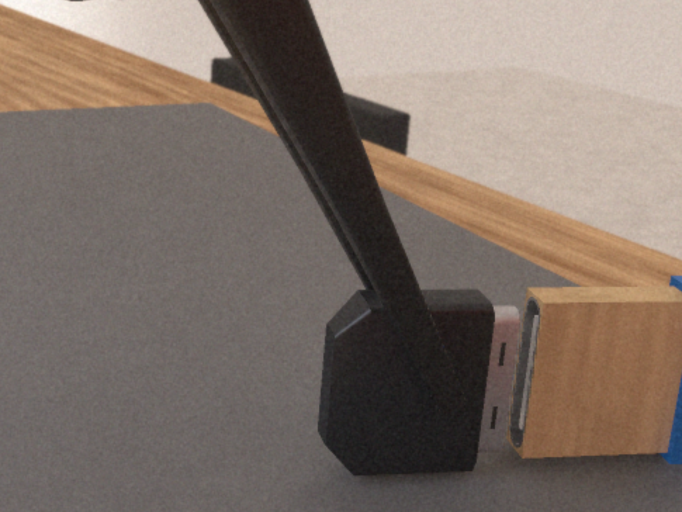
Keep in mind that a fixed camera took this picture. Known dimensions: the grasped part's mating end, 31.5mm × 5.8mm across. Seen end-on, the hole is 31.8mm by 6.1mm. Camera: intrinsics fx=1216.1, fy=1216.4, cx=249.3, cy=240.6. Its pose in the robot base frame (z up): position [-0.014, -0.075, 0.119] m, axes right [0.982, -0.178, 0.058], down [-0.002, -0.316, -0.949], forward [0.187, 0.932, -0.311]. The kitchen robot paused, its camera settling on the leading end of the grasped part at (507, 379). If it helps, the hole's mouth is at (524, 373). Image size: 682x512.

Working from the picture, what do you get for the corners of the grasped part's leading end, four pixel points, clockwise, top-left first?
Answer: (511, 302), (522, 313), (503, 455), (492, 442)
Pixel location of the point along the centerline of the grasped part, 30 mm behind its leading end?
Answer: (363, 383)
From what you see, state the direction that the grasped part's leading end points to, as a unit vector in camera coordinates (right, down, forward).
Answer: [0.98, 0.00, 0.19]
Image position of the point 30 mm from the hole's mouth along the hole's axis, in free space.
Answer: (384, 376)
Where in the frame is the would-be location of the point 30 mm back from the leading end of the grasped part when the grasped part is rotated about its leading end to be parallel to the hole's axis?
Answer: (363, 383)
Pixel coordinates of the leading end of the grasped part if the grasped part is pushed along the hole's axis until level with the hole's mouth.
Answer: (532, 379)
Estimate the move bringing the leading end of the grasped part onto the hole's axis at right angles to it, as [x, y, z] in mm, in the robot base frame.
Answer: [0.0, 4.0, -0.5]
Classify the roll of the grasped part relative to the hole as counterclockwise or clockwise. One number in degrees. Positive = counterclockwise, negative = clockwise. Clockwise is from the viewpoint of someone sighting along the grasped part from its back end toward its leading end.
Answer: 0
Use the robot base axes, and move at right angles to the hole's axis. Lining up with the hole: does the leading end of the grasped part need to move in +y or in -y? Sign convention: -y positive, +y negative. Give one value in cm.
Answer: -0.40
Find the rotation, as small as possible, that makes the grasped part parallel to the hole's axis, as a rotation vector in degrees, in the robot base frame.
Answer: [0, 0, 0]
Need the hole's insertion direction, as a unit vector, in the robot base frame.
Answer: [1.00, 0.00, 0.00]
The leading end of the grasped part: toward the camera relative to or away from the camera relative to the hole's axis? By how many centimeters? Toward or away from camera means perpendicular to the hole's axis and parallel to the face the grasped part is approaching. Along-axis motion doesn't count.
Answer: toward, 0.38 cm
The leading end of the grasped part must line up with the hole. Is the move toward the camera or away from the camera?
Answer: away
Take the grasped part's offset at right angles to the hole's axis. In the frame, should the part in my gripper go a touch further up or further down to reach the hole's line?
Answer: up
